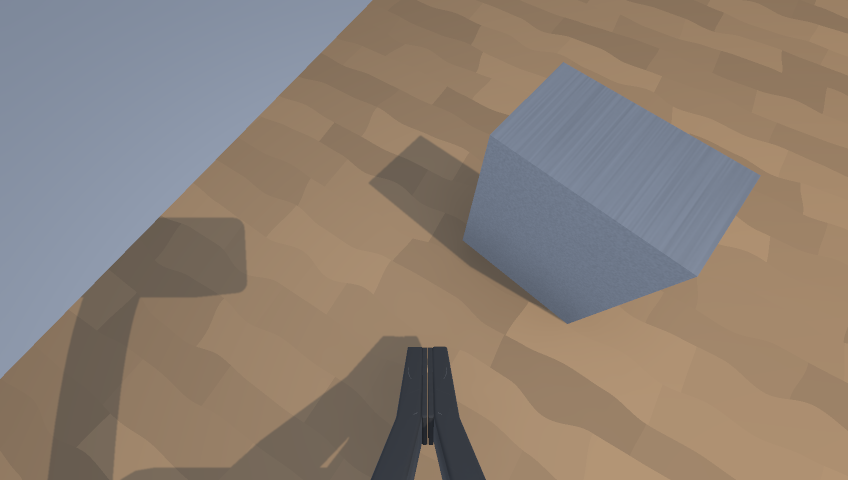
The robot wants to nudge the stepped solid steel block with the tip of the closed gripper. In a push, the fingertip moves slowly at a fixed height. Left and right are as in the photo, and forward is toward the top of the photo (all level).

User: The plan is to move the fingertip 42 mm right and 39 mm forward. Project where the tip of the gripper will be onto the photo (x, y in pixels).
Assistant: (532, 257)

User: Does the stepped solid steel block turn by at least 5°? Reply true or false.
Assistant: false

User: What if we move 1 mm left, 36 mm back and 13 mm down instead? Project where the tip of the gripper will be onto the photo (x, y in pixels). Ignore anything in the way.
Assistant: (424, 466)

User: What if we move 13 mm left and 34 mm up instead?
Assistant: (379, 354)

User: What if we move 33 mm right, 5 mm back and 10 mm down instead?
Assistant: (512, 375)

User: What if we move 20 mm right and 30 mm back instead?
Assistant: (487, 455)
